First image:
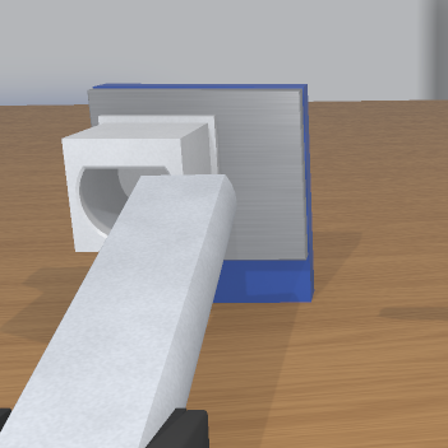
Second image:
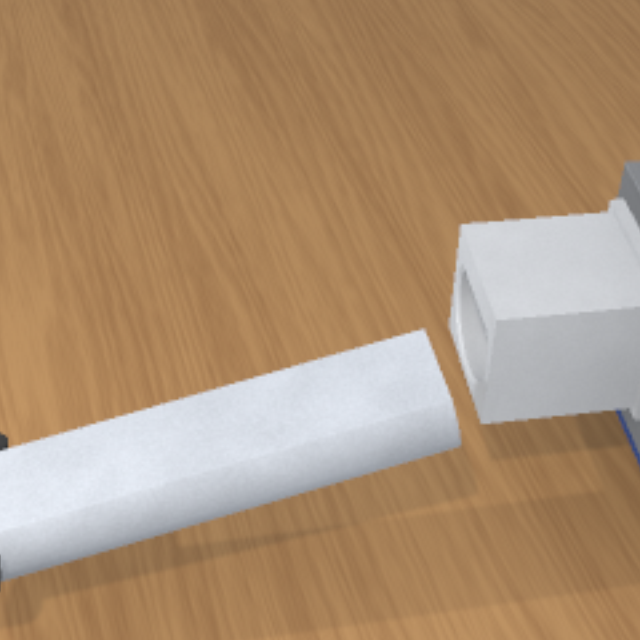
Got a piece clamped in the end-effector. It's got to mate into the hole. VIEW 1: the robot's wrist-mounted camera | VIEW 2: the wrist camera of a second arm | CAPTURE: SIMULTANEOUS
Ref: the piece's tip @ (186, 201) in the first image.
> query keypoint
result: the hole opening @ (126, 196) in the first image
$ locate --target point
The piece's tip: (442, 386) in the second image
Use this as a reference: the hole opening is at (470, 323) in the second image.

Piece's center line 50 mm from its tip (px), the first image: (149, 296)
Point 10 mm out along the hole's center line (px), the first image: (115, 203)
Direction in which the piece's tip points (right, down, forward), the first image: [-0.08, -0.48, 0.87]
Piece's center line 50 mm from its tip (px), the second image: (215, 452)
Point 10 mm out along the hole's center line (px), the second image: (427, 327)
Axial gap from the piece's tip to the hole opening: 11 mm
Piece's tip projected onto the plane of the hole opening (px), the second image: (492, 381)
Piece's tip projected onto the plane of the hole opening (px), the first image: (195, 192)

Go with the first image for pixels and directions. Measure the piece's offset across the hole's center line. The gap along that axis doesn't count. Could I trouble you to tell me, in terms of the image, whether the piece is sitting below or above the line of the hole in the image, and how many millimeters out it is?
Above, 1 mm

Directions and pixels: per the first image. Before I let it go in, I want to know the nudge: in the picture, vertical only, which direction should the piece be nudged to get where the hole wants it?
Down

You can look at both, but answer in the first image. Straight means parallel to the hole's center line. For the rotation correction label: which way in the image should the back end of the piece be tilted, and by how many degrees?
Left, 3°

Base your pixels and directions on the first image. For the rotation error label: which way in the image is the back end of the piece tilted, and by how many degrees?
Right, 3°

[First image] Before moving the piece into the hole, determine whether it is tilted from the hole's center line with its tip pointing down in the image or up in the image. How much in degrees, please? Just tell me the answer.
Up, 12°

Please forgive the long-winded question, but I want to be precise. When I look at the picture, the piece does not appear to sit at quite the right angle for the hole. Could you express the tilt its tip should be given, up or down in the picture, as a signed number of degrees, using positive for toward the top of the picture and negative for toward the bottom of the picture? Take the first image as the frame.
-12°

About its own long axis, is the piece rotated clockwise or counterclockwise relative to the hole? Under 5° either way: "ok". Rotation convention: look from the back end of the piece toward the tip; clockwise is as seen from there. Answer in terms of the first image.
ok
